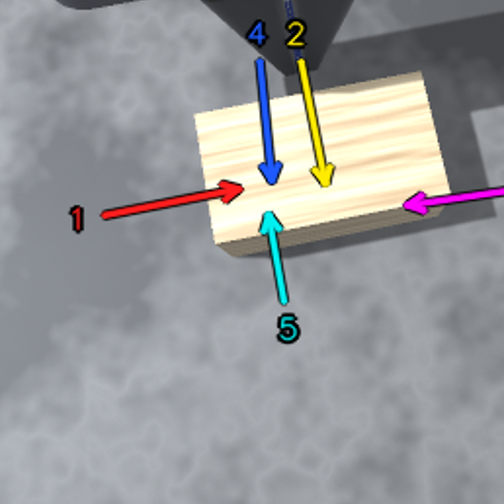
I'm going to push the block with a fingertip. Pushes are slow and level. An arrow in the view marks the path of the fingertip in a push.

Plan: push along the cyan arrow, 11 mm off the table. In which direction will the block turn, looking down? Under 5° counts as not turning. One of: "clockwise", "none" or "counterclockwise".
clockwise
